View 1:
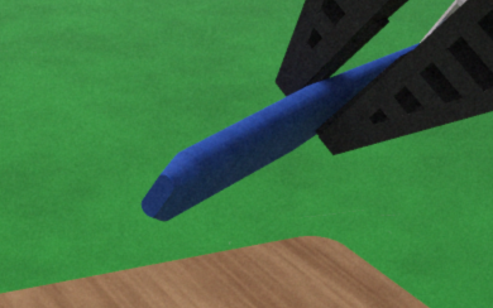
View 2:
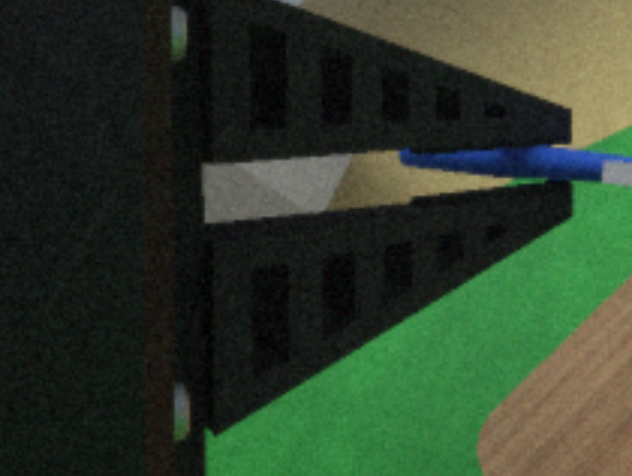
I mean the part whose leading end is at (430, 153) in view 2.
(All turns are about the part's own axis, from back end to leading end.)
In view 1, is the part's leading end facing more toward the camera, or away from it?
Toward

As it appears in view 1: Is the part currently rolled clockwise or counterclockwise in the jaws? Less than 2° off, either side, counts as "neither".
Counterclockwise

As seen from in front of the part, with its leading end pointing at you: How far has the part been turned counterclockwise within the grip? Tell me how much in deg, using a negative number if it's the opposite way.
8
